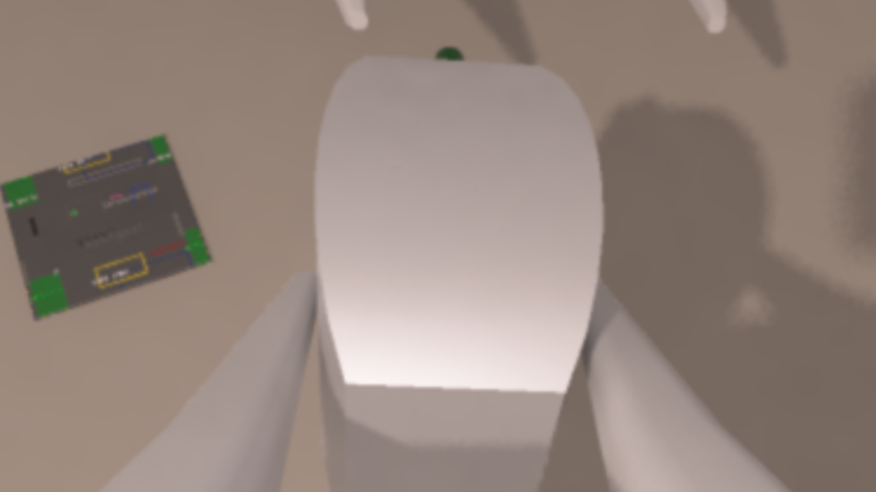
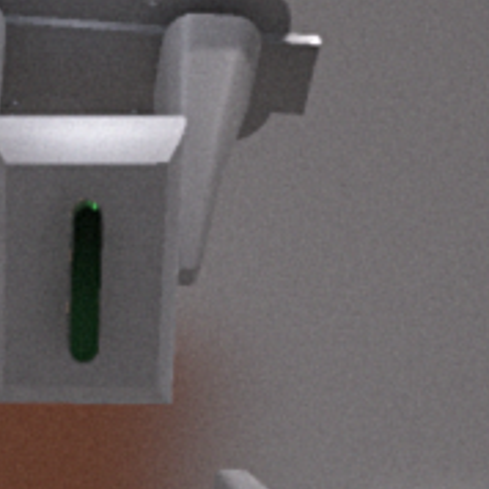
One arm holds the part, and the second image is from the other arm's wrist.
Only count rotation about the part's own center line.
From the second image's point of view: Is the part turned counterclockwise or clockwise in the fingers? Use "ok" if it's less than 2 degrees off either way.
counterclockwise
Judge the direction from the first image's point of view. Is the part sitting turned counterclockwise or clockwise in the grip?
clockwise
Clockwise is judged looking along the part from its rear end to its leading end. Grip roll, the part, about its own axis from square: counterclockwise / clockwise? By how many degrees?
4 degrees clockwise
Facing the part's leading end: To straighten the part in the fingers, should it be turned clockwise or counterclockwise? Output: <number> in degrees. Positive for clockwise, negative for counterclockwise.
4
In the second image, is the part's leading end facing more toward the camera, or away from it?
toward
